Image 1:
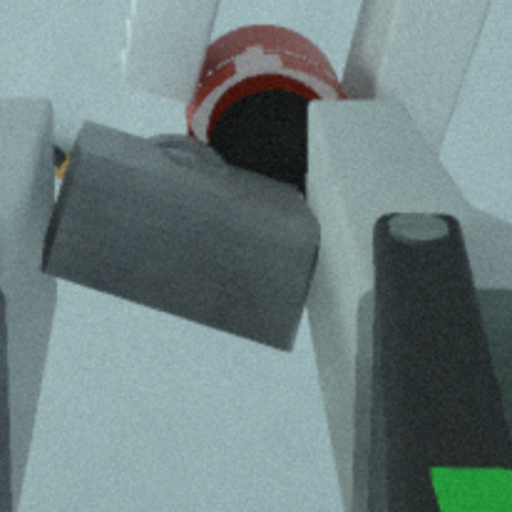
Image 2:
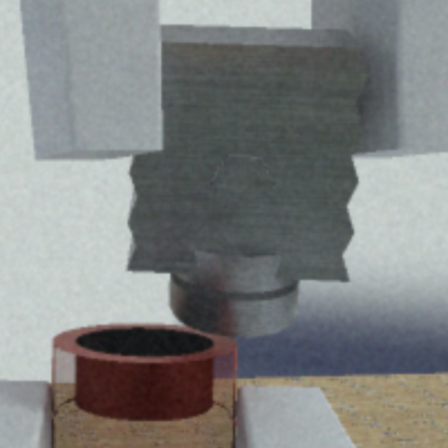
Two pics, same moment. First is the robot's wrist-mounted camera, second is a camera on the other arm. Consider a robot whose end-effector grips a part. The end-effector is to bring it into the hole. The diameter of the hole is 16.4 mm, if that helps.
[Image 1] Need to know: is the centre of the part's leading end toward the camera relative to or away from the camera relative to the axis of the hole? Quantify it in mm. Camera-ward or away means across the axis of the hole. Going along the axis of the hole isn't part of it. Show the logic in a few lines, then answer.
Image 1: leading end at (171, 198), hole at (274, 153)
Image 2: leading end at (232, 311), hole at (144, 341)
Let g be the gap along the axis, d the offset away from image 1's camera, and s the offset to the right in image 1
s ≈ -13.0 mm
In image 1 it looks 2.9 mm out along the axis: 0.33 g + 0.94 d + 0.11 s = 2.9
In image 2 it looks 3.9 mm out along the axis: 0.98 g + 0.2 d - 0.07 s = 3.9
Solving: g = 2.3 mm, d = 3.8 mm
=> Away, 3.8 mm

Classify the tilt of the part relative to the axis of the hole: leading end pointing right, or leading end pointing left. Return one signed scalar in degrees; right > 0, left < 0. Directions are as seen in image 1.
-3

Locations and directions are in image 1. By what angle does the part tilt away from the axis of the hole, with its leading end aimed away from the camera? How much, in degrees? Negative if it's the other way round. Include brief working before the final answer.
If it were straight, the part would be seen about 21° from end-on
It's seen about 8° from end-on
Its tail end leans 21 - 8 = 13° toward the camera, so its leading end points away from the camera
=> 13
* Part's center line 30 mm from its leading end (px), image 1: (181, 241)
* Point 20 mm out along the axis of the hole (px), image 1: (287, 215)
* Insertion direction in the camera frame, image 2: [-0.01, 1.00, 0.07]
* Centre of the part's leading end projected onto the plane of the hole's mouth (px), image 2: (232, 329)
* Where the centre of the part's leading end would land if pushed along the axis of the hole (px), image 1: (171, 191)
